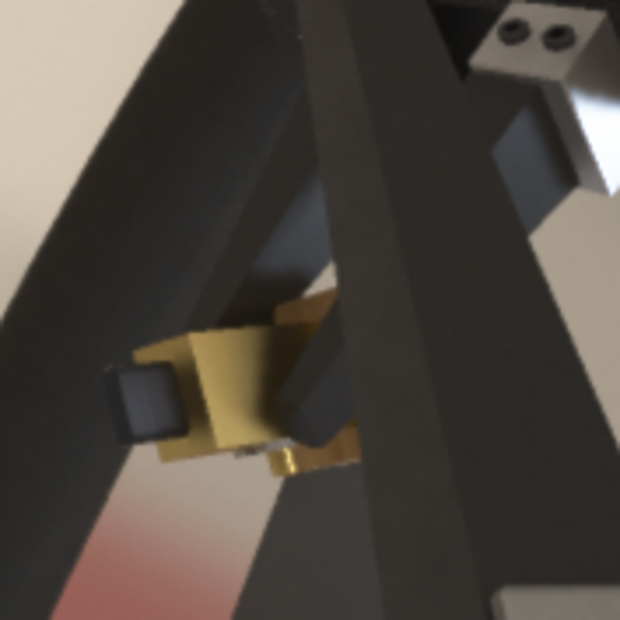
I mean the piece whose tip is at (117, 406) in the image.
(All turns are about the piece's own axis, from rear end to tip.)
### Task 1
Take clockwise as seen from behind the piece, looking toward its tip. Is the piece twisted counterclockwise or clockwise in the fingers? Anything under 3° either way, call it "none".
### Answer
Clockwise
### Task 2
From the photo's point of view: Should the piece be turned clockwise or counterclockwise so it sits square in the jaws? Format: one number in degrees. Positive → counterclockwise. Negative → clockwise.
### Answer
-28
